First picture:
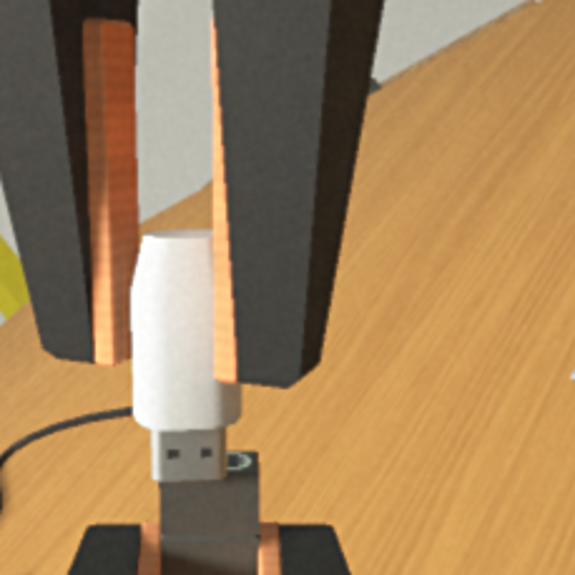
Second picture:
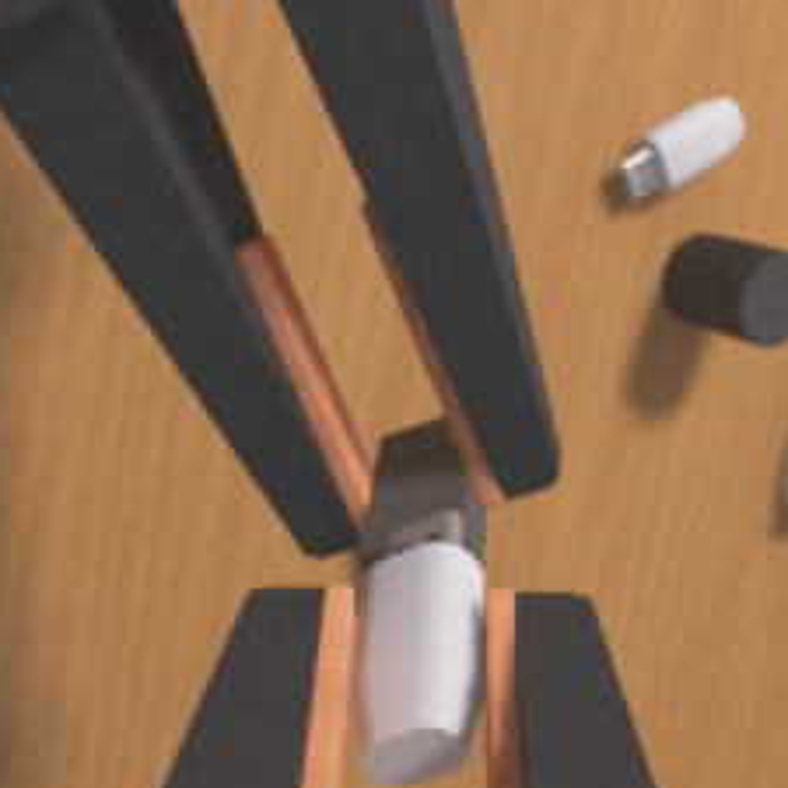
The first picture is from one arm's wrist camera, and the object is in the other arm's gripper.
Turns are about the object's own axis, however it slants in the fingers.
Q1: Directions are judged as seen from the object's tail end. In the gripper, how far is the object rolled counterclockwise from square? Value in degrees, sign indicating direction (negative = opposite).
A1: 29

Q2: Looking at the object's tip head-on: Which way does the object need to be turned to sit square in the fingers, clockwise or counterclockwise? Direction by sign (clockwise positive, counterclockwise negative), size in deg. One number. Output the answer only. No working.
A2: -29

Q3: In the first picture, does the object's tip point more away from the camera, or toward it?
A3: away

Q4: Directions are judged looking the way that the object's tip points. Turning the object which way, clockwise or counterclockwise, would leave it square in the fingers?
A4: clockwise

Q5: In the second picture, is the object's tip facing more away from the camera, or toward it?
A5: away

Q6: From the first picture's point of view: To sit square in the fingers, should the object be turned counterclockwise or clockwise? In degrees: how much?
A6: clockwise, 29 degrees
